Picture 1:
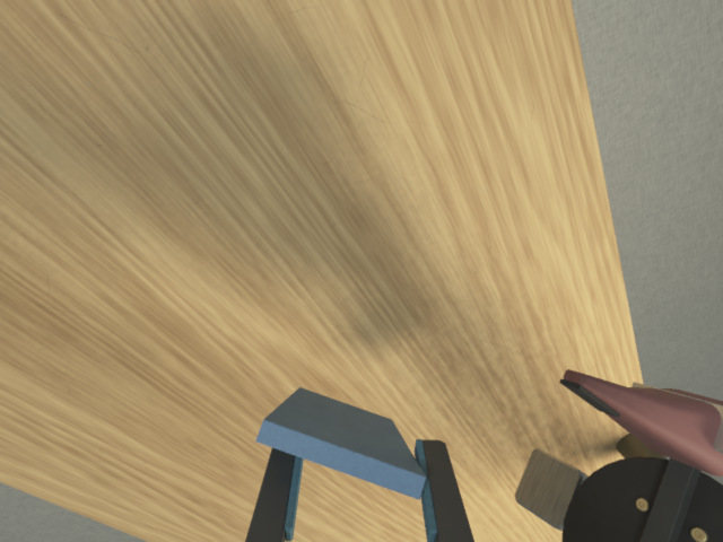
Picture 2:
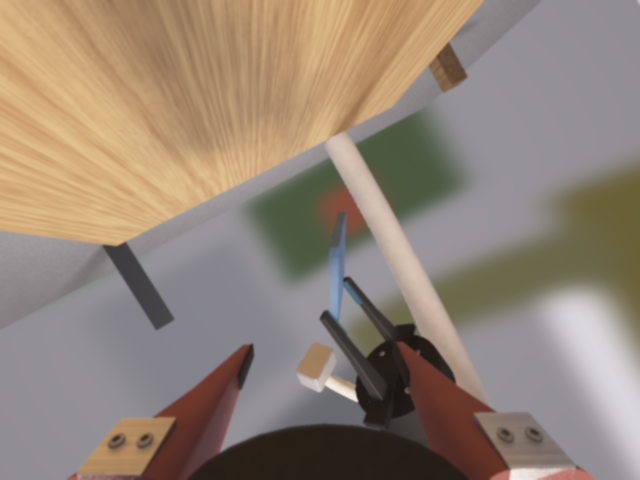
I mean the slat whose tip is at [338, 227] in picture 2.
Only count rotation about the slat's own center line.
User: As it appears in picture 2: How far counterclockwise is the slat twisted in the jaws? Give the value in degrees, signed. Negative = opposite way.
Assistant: 17

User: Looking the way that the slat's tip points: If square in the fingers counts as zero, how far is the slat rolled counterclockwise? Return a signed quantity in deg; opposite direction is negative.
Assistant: -17
